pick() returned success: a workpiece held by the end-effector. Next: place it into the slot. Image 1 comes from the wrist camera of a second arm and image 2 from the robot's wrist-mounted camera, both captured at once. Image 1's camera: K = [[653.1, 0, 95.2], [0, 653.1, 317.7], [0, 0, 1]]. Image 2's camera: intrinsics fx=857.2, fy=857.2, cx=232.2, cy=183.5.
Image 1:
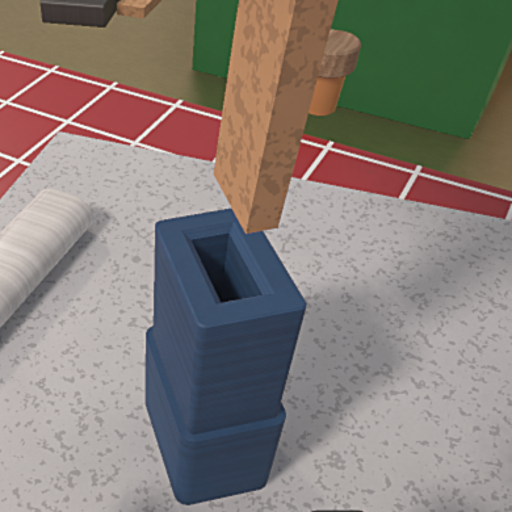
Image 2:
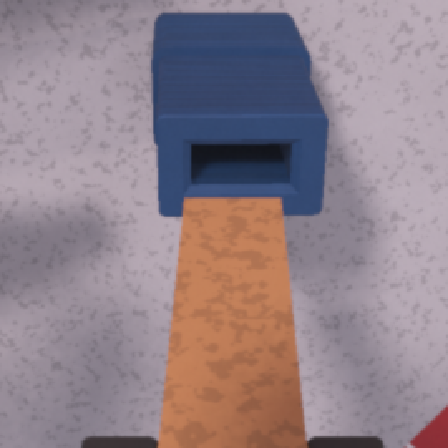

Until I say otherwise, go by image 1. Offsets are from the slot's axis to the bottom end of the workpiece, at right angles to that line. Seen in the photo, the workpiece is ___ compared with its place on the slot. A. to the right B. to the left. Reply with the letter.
A

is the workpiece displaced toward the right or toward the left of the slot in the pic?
toward the right

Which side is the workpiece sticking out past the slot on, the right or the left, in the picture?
right

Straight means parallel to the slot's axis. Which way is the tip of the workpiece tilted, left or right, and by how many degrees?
Left, 3 degrees

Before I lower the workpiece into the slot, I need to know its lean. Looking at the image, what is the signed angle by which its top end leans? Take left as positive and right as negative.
-3°

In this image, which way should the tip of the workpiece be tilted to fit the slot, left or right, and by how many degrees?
Right, 3 degrees

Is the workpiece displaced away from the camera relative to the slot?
No

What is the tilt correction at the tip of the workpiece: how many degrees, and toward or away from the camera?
3° toward the camera
